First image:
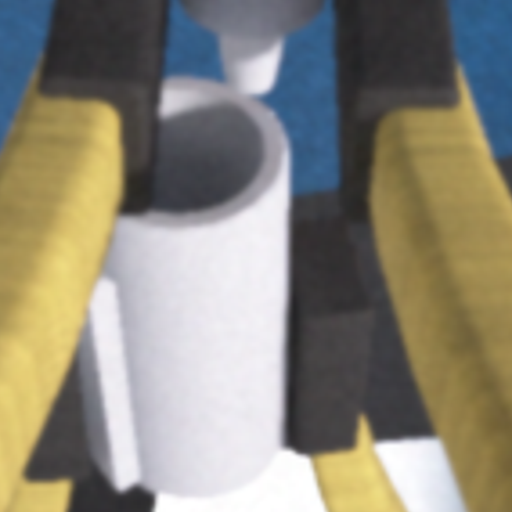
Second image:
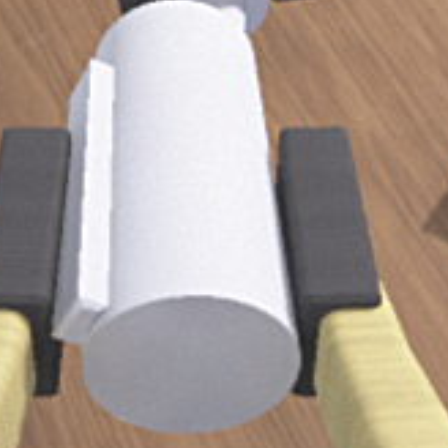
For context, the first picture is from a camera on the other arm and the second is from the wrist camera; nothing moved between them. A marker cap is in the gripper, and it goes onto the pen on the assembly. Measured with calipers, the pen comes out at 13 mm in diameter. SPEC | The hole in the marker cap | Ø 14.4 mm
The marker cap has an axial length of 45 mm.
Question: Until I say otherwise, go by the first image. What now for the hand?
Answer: Move the marker cap 6 mm to the right and 2 mm further from the camera. Then guide it straight on.
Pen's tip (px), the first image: (249, 78)
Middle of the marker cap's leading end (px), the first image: (179, 149)
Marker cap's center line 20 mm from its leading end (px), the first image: (188, 292)
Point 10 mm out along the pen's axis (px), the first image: (247, 159)
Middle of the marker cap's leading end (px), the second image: (174, 66)
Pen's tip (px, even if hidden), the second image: (225, 46)
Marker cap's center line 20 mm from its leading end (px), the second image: (180, 179)
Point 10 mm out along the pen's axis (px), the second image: (228, 95)
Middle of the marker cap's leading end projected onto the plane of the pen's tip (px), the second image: (174, 36)
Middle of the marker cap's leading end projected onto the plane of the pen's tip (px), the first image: (178, 96)

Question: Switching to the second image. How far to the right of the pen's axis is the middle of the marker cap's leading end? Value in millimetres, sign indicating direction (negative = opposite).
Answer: -6
